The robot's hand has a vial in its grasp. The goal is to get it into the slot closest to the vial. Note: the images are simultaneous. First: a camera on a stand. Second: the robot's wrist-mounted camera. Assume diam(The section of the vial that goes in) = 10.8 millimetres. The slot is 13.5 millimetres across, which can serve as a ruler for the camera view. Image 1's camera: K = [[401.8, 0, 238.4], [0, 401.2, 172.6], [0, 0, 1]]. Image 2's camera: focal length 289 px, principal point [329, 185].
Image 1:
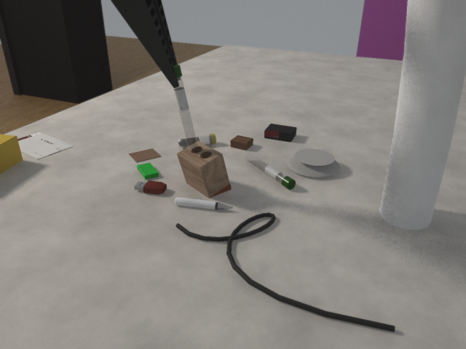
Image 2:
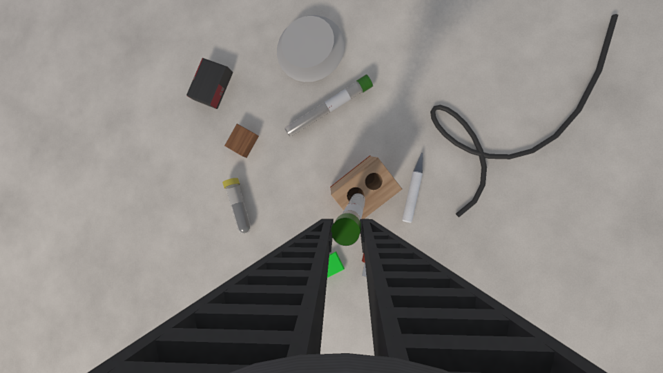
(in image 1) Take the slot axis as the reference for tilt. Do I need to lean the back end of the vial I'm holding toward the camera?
Yes.
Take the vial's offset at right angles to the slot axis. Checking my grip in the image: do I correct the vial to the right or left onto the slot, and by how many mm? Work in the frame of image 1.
Right, 3.1 mm
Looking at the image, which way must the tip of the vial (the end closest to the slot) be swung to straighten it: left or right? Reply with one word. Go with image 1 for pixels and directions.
right
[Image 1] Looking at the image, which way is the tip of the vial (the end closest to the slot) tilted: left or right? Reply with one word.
left
